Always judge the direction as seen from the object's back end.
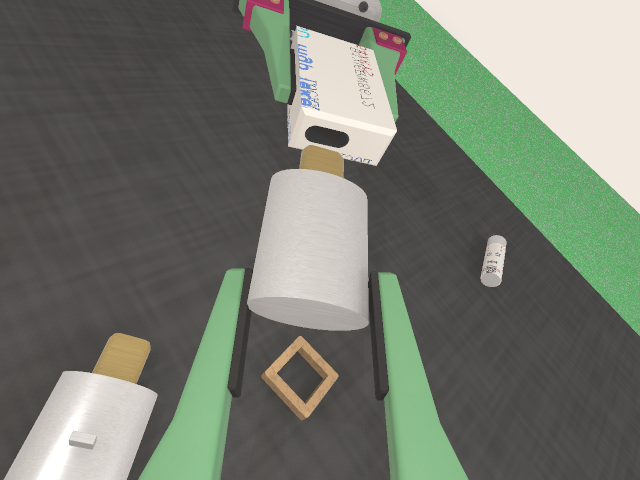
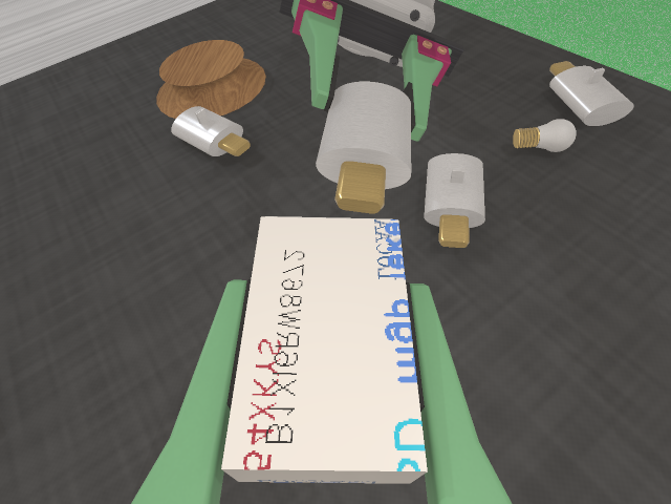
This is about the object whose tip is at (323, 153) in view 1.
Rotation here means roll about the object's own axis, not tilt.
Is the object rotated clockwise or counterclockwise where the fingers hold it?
Clockwise
